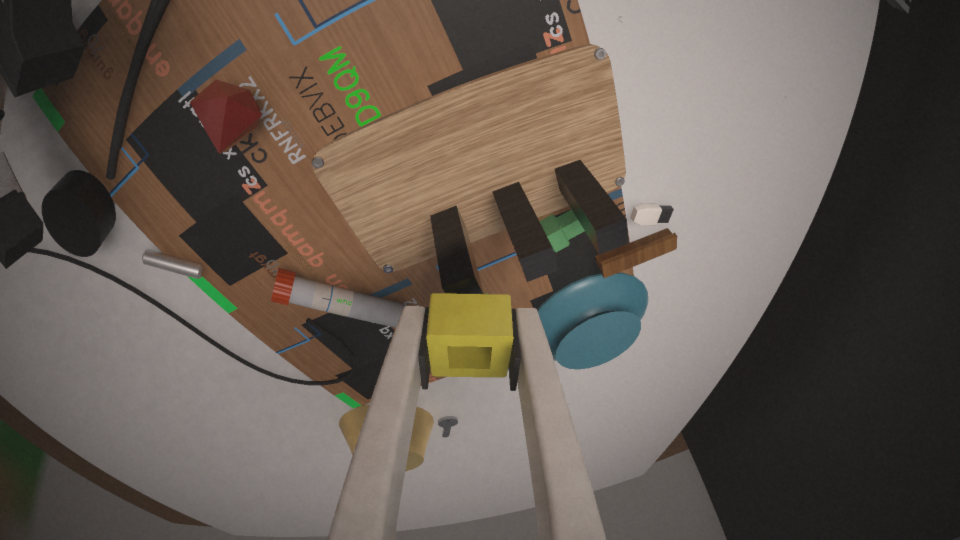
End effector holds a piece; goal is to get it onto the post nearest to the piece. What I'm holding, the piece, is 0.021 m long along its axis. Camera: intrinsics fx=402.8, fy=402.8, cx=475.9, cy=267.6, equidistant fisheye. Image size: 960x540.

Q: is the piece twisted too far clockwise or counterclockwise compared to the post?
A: clockwise

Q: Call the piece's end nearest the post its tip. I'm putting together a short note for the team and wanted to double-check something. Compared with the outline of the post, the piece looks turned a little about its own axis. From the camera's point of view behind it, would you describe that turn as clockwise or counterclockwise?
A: Clockwise

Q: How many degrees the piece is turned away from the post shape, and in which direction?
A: 20° clockwise

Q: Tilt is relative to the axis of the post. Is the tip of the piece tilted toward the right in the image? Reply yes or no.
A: yes

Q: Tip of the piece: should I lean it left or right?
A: Left.

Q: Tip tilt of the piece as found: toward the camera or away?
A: As found, the tip is tilted 2° toward the camera.

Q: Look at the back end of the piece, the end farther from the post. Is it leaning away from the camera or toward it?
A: Away
